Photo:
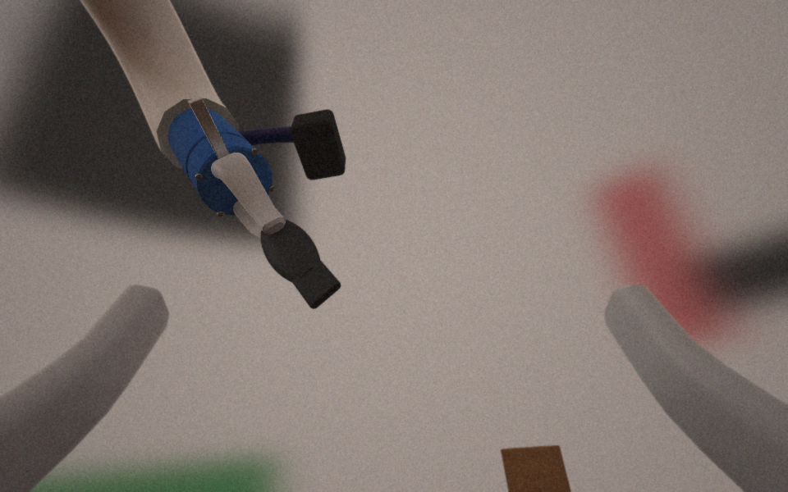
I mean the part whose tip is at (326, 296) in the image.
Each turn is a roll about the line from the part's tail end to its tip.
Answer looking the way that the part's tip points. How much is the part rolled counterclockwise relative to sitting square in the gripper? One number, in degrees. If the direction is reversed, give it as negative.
-13
